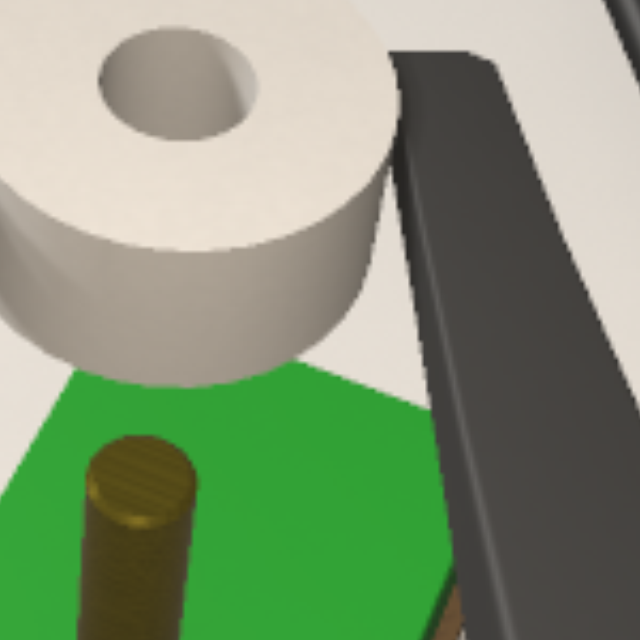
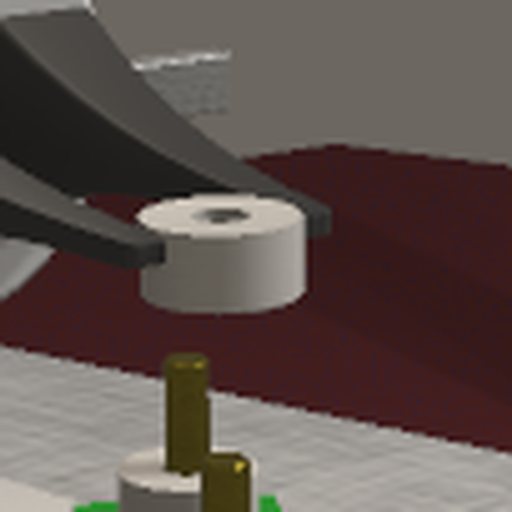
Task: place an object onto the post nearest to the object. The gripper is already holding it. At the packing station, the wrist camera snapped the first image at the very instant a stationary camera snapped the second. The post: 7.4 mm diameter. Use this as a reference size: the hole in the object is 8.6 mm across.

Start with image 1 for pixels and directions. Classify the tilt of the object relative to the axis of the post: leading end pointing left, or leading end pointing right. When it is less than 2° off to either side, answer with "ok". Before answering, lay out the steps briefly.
Leading end at (165, 224)
10 mm back along its center line: (176, 103)
If it were straight, that would be at (176, 102)
The difference has a component of 0.5 px right
At about 18.49 px/mm, that's 0.5 / 18.49 = 0.0 mm
Its back end leans asin(0.0 / 10) = 0° that way
=> ok

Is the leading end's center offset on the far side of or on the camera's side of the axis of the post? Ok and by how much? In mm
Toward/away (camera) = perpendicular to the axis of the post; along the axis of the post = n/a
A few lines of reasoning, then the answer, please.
Image 1: leading end at (165, 224), post at (142, 475)
Image 2: leading end at (221, 292), post at (225, 458)
Let g be the gap along the axis, d the offset away from image 1's camera, and s the offset to the right in image 1
s ≈ 0.1 mm
In image 1 it looks 14.3 mm out along the axis: 0.58 g + 0.82 d = 14.3
In image 2 it looks 24.3 mm out along the axis: 0.95 g - 0.29 d - 0.14 s = 24.3
Solving: g = 25.4 mm, d = -0.5 mm
=> 0.5 mm to the camera's side
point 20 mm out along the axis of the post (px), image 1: (158, 279)
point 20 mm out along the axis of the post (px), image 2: (224, 330)
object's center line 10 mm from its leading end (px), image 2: (220, 226)
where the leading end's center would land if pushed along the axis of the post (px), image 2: (223, 457)
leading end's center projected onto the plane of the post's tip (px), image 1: (143, 482)

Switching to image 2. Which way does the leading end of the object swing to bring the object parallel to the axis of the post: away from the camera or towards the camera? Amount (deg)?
0°
